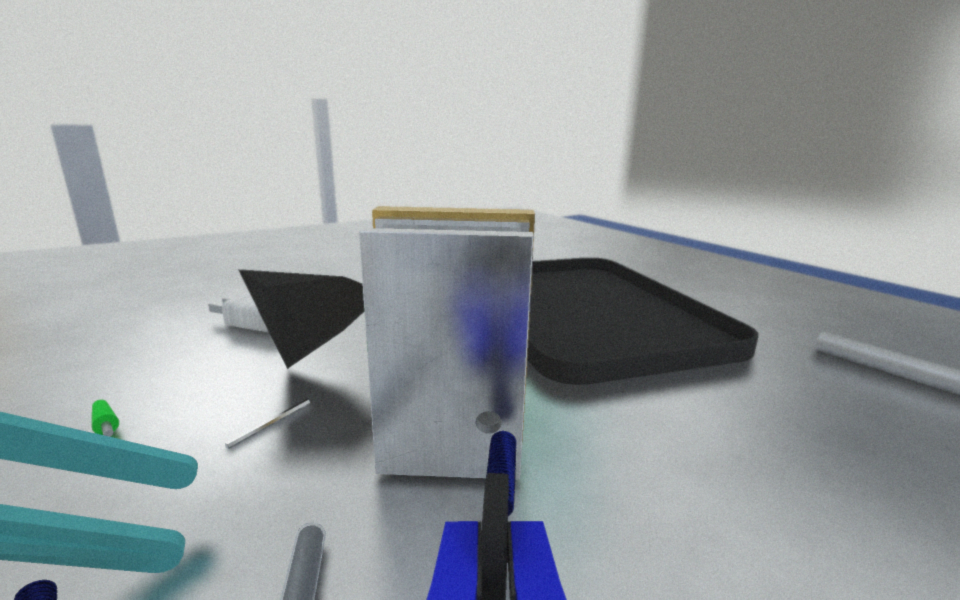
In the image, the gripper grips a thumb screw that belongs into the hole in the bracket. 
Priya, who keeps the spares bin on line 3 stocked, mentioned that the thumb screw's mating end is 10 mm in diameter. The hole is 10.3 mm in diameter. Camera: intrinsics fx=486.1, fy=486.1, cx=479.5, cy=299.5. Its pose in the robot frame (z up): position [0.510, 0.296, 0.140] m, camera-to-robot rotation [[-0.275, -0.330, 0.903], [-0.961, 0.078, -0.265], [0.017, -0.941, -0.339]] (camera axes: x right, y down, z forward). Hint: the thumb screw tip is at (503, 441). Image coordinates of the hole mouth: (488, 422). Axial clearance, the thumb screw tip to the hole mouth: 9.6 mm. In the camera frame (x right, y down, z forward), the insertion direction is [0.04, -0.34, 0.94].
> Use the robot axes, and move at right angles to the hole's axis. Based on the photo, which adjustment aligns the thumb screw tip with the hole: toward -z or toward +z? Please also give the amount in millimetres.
1.4 mm +z
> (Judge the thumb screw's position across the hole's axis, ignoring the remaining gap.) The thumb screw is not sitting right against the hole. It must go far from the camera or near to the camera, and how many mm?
Near to the camera, by 1.5 mm.
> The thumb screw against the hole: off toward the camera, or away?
away
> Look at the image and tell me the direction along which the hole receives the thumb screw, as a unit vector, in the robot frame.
[0.95, -0.31, 0.00]
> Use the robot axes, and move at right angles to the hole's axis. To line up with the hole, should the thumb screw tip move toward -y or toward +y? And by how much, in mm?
5.5 mm +y
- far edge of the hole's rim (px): (488, 433)
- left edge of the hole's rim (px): (475, 422)
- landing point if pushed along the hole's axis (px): (503, 426)
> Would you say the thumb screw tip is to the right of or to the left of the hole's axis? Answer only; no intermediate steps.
right
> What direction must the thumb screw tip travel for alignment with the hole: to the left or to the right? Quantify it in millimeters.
5.8 mm left
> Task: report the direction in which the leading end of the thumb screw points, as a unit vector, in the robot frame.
[0.93, -0.36, 0.02]
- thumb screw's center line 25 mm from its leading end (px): (499, 488)
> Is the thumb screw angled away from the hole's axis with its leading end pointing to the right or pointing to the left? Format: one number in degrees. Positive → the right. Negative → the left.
3
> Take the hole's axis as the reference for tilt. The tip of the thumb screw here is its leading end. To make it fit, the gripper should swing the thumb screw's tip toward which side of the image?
Left
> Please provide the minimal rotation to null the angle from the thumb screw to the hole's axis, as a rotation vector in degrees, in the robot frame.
[0, 1, 3]
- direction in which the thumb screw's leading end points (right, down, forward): [0.09, -0.35, 0.93]
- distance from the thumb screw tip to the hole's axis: 6.0 mm
